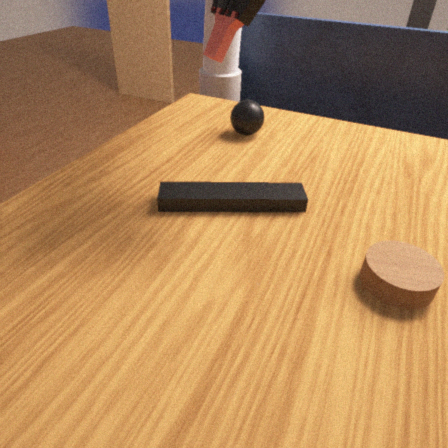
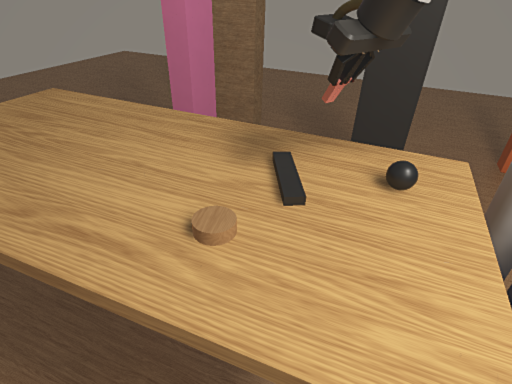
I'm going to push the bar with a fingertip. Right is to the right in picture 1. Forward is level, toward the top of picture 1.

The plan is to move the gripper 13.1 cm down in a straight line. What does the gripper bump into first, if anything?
Nothing
